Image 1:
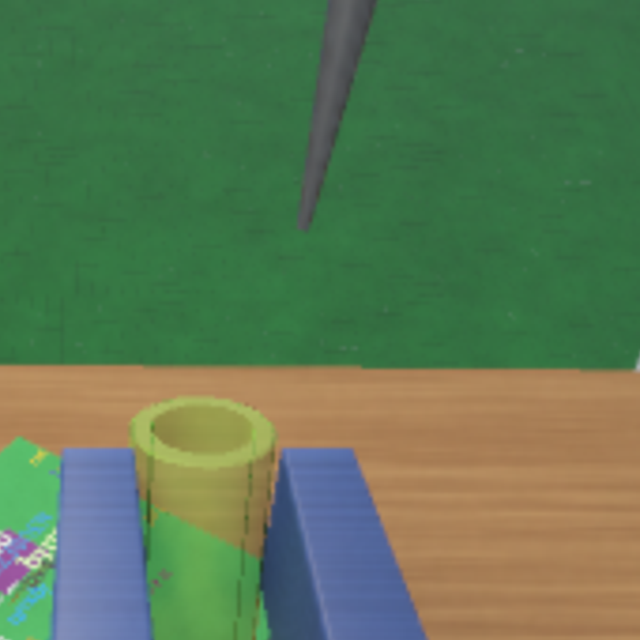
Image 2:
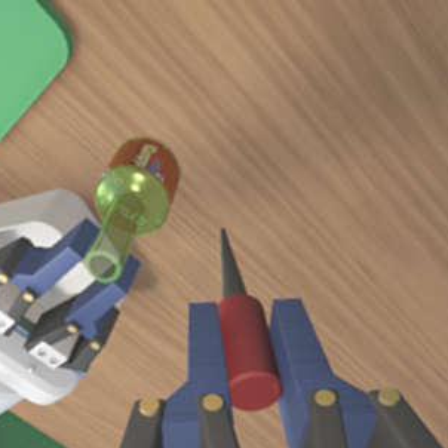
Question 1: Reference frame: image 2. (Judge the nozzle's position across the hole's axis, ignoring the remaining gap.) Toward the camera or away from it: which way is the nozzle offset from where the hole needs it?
Toward

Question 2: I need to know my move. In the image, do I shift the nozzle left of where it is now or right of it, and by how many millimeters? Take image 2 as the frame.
Left of it, 42.7 mm

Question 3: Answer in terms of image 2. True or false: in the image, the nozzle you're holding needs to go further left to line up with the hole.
True

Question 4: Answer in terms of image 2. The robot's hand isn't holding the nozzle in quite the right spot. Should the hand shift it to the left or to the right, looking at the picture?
It should shift it to the left.

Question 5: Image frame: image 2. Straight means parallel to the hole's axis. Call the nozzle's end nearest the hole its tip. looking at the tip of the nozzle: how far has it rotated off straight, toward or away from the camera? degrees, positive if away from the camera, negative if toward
+3.8°

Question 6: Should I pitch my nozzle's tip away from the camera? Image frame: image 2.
No.

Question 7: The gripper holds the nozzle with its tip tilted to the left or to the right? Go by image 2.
The tip is tilted to the left.

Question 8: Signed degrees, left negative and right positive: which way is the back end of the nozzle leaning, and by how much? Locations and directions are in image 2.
+10.8°
